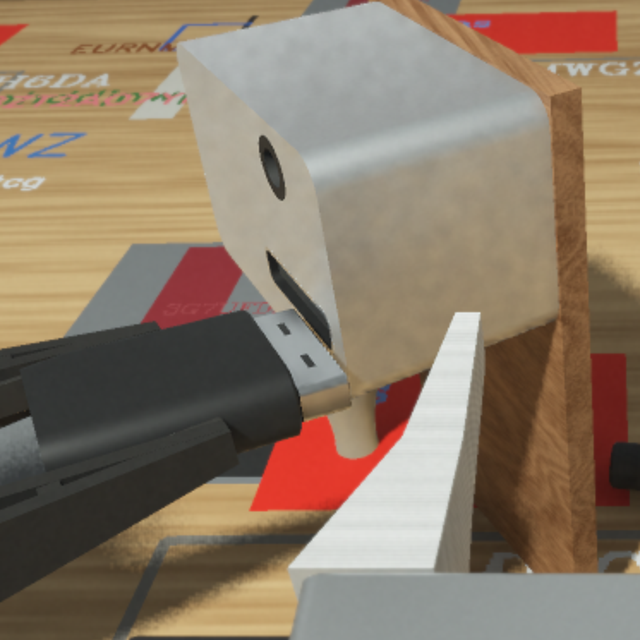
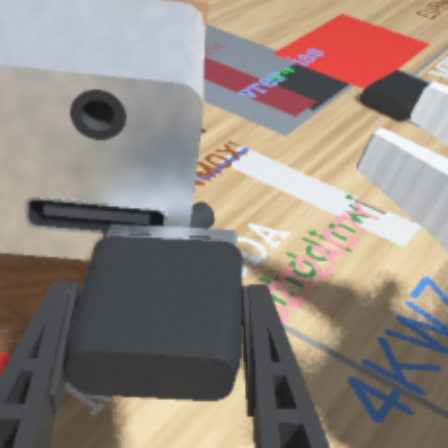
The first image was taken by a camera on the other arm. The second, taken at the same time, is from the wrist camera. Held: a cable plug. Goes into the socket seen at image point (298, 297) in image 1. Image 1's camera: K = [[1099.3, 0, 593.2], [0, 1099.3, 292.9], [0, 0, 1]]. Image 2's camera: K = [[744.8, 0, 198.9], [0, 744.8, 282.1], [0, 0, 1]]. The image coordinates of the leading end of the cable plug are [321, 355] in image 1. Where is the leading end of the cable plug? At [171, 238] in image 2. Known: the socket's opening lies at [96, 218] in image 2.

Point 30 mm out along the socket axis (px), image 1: [118, 357]
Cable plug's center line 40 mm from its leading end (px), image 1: [53, 428]
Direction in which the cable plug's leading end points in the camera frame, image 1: [0.86, -0.24, 0.45]
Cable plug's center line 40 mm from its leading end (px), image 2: [151, 367]
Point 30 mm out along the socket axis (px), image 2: [78, 314]
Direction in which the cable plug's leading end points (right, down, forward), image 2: [0.06, -0.61, 0.79]
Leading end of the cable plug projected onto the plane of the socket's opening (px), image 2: [171, 230]
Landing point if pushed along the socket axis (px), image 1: [336, 349]

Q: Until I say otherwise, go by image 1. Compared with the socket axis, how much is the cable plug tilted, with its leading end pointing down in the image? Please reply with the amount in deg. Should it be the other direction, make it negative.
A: 4.6

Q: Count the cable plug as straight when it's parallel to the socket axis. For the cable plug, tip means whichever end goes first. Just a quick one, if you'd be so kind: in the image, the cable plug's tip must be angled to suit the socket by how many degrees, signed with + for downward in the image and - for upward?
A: -4.6°

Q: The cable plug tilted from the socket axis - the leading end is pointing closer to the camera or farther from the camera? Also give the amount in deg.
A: Closer, 0.9 degrees

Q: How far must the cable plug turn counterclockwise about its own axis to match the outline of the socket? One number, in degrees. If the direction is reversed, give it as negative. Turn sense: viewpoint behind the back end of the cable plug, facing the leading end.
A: -5.0

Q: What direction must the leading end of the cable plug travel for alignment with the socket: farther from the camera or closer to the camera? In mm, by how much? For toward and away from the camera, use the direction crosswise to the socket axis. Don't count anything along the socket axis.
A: Farther, 12.9 mm

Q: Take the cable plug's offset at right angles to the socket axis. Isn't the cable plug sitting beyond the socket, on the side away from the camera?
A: No

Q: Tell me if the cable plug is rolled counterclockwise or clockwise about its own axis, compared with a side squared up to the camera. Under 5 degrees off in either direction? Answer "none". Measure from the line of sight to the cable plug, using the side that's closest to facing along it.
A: Clockwise

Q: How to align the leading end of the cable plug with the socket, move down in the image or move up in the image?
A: Up

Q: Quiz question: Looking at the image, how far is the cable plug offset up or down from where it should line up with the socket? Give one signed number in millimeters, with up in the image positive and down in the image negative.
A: -10.3 mm

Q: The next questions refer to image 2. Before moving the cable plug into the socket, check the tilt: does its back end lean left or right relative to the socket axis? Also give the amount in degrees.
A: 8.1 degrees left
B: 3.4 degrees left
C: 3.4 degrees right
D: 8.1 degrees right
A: B

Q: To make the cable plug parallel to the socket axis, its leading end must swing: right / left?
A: Left
